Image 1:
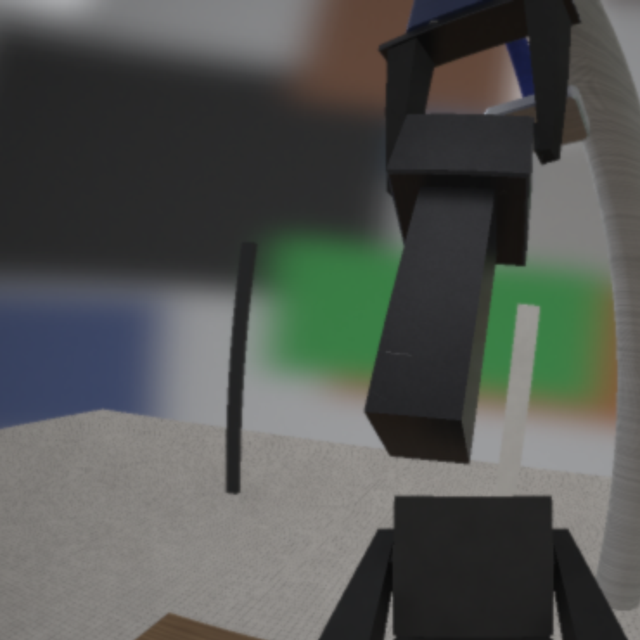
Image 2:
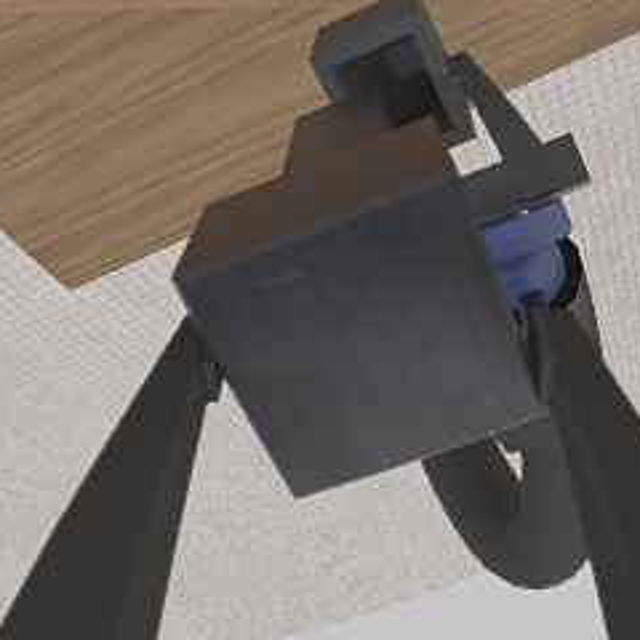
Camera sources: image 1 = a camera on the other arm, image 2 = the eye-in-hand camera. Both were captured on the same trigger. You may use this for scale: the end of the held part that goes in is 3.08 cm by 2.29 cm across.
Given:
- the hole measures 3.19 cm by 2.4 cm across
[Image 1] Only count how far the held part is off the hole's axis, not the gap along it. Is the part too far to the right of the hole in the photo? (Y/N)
N
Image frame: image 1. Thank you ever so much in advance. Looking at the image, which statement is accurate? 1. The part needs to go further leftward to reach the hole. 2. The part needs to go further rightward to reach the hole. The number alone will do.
2
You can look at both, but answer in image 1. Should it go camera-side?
No.
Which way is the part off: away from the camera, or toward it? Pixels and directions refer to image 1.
toward
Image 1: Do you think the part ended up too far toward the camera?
Yes
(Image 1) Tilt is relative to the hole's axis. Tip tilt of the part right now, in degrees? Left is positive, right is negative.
+7.3°
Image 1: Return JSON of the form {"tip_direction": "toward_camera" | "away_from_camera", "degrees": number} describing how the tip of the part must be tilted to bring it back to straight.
{"tip_direction": "away_from_camera", "degrees": 7.2}
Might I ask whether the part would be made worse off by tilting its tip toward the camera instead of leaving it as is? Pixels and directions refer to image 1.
Yes
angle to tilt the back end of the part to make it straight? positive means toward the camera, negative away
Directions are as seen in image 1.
+7.2°
